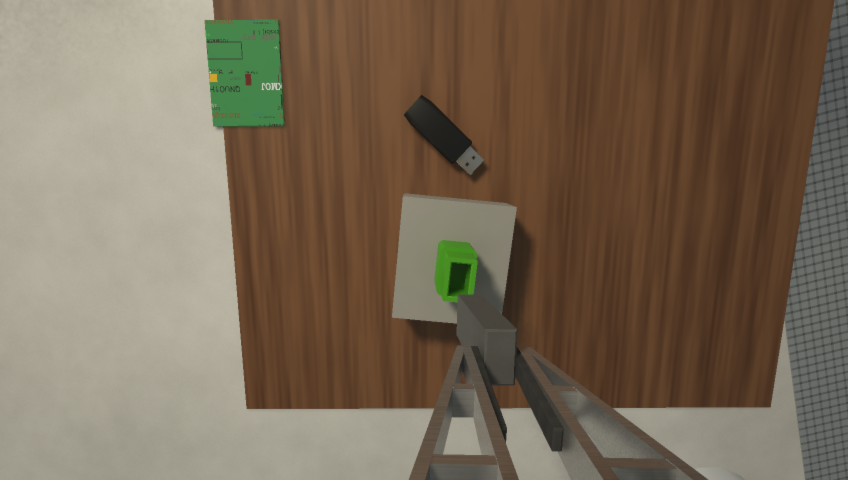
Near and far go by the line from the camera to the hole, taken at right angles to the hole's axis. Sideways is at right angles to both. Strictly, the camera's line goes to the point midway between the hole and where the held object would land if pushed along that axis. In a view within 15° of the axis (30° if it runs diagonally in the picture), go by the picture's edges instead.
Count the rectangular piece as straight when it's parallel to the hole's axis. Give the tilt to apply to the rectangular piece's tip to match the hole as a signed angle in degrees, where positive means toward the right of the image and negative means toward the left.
+5°

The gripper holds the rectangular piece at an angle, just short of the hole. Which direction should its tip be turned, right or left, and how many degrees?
Right, 5 degrees

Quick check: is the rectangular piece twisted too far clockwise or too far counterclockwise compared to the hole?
counterclockwise

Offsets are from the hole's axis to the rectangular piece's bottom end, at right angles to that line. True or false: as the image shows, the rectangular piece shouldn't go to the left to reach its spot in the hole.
True

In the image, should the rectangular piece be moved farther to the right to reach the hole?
Yes

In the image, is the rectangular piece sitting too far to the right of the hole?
No

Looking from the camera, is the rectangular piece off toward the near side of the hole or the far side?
Far side

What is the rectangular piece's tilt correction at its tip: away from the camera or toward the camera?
The tip needs 3° toward the camera.

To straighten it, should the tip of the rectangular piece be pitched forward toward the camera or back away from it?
The tip should be pitched forward toward the camera.

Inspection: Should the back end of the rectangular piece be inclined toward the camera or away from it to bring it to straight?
The back end should be inclined 3° away from the camera.
